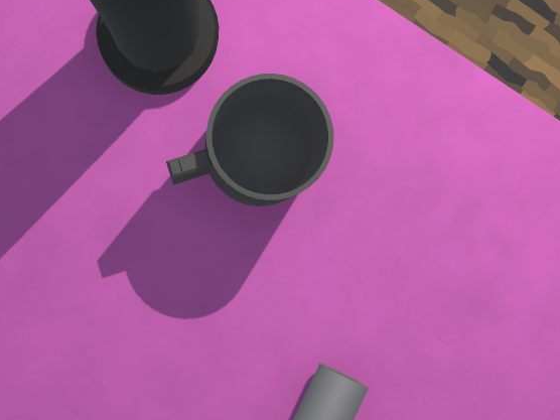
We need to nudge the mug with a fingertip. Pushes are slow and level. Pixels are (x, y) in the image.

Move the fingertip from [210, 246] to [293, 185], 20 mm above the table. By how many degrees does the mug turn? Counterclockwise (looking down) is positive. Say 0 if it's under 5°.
37
